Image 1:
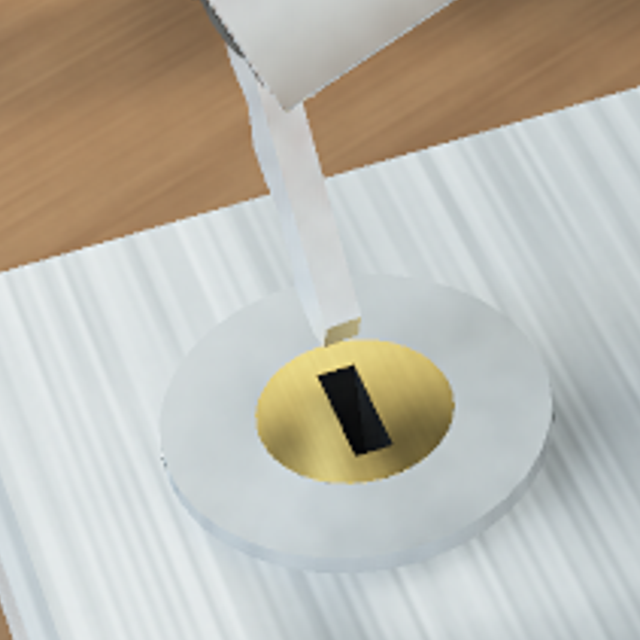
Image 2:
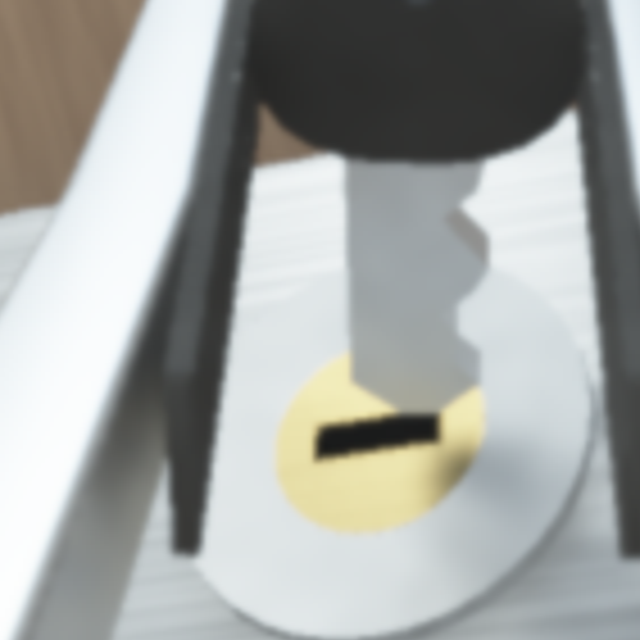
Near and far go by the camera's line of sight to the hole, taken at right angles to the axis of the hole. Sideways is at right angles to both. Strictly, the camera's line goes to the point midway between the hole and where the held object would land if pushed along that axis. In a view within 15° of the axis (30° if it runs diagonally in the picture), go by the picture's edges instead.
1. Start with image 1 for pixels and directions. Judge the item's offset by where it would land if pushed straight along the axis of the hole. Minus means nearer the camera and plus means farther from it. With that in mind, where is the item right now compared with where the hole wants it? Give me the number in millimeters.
+4.1 mm
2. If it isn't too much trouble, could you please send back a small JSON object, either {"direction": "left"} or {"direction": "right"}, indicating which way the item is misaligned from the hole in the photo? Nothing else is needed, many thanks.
{"direction": "left"}
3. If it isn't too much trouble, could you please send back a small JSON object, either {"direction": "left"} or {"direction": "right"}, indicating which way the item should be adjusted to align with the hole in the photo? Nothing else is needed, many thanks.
{"direction": "right"}
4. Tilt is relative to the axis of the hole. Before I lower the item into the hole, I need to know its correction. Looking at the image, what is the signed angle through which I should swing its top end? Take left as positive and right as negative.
-7°
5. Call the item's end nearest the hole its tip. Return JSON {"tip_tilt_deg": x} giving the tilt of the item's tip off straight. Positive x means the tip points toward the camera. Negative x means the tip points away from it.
{"tip_tilt_deg": 16}
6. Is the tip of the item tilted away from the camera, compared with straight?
No
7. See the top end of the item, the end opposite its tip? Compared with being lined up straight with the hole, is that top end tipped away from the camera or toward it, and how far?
Away from the camera, 16 degrees.
